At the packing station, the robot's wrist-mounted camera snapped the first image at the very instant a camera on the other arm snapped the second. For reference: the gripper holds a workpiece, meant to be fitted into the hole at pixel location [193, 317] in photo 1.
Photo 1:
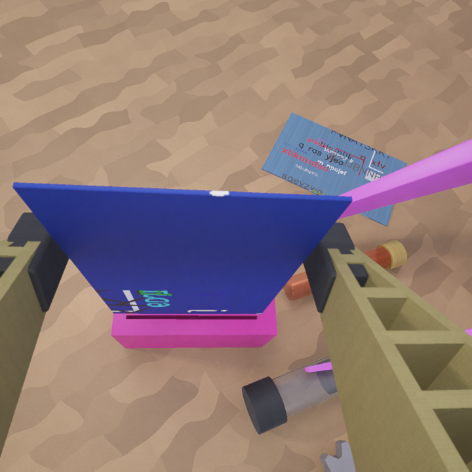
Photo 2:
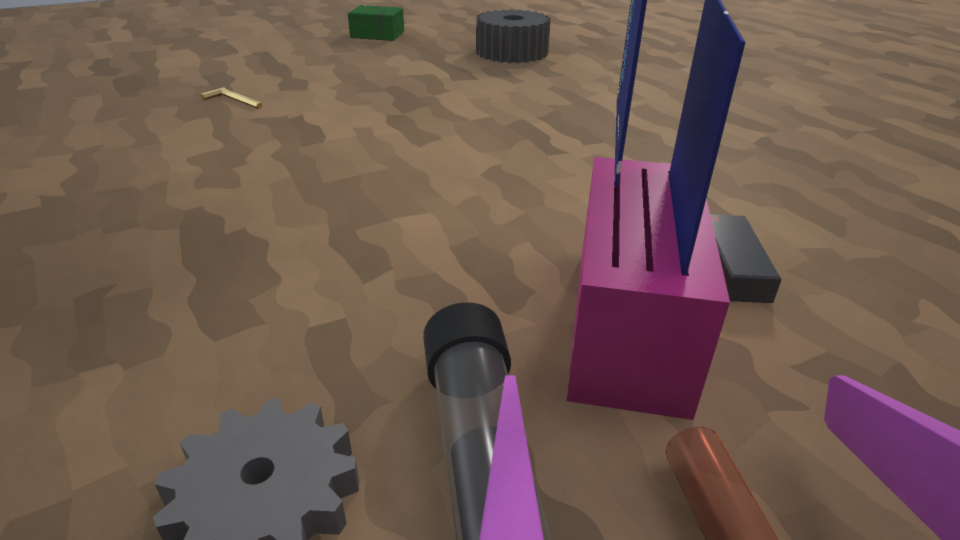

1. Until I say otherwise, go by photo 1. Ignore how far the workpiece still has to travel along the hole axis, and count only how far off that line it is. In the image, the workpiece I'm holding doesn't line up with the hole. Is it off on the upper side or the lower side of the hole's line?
lower
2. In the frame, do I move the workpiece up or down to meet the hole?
up
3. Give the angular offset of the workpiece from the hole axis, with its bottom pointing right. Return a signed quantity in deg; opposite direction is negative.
0
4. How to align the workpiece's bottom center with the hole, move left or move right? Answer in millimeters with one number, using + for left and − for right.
-1
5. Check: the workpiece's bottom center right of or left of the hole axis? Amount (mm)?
Left, 1 mm
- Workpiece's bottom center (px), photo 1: (189, 312)
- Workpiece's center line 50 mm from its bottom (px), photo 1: (190, 267)
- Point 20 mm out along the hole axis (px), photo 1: (193, 305)
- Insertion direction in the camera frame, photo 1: [-0.12, 0.41, 0.90]
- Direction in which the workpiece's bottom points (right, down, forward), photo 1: [-0.12, 0.41, 0.90]
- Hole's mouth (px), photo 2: (616, 210)
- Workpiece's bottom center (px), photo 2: (617, 137)
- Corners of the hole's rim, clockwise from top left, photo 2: (614, 166), (620, 167), (619, 266), (611, 265)
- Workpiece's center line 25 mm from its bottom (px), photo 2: (632, 34)
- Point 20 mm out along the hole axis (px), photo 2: (627, 139)
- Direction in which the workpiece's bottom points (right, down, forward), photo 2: [-0.01, 0.82, 0.58]
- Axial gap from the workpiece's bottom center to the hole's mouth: 20 mm
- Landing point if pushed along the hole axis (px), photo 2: (607, 206)
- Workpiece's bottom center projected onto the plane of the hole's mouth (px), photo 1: (189, 323)
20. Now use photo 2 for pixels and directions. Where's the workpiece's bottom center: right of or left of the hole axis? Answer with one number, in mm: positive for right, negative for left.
-3
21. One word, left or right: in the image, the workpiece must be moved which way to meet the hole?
right
